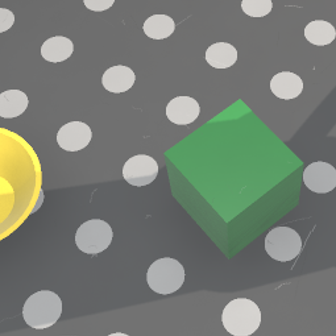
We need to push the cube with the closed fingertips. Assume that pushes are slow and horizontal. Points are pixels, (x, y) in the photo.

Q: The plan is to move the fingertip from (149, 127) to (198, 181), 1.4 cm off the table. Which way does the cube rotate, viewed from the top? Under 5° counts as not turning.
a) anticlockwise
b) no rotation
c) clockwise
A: a
